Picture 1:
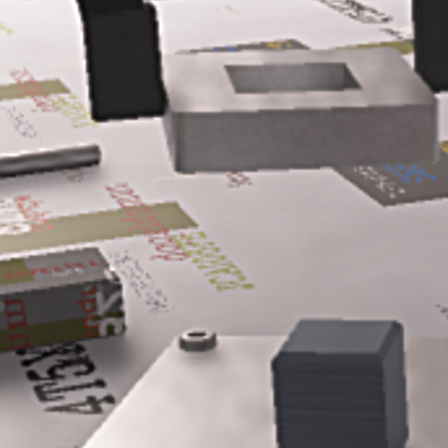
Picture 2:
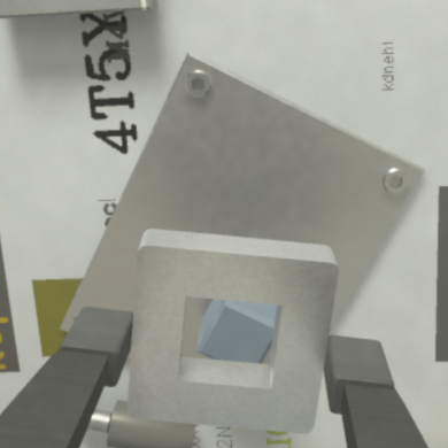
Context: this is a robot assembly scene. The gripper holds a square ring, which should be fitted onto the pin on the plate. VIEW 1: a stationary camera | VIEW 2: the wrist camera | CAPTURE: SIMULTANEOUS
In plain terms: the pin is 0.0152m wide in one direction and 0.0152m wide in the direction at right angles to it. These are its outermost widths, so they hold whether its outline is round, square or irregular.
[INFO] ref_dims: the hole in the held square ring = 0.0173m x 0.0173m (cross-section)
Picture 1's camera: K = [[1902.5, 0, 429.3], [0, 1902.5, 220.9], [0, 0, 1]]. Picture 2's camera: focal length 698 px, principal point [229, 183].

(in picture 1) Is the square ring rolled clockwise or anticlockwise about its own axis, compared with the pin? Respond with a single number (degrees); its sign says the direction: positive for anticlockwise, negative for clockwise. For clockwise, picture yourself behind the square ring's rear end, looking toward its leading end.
20.2

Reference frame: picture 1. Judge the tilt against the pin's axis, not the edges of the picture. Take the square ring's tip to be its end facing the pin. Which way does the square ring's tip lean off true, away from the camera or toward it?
Away

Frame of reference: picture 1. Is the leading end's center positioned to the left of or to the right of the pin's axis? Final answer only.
left

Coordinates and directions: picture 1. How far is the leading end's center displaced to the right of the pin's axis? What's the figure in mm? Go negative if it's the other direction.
-4.5

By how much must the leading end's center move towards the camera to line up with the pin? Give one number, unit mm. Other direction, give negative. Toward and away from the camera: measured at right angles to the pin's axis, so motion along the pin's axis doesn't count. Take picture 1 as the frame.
16.3

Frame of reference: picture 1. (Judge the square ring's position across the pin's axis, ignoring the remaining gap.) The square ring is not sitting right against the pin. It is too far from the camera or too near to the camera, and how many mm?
Too far from the camera, by 16.3 mm.

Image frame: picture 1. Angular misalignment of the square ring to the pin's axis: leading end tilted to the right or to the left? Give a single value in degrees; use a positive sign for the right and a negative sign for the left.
-3.2

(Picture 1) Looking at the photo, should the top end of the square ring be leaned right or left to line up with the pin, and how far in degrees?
Left, 3.2°

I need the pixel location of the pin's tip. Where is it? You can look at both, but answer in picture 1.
[337, 335]

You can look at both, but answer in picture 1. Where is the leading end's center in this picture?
[292, 135]

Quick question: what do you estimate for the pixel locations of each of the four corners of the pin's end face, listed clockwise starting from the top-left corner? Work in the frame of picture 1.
[301, 319], [394, 320], [376, 353], [279, 351]

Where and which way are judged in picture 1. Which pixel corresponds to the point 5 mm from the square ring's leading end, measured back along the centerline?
[292, 100]

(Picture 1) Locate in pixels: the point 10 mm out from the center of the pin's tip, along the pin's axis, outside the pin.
[333, 265]

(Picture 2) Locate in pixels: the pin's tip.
[238, 340]

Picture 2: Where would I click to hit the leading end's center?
[229, 321]

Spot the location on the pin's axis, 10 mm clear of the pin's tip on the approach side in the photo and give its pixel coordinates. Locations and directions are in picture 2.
[236, 362]

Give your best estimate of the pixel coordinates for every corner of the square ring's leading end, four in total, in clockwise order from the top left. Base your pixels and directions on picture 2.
[143, 227], [333, 245], [308, 407], [132, 392]

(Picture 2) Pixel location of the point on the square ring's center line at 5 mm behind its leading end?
[229, 334]

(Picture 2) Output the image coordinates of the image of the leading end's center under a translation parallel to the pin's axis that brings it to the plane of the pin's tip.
[235, 272]

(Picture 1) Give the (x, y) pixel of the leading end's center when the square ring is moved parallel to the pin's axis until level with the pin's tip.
[303, 300]
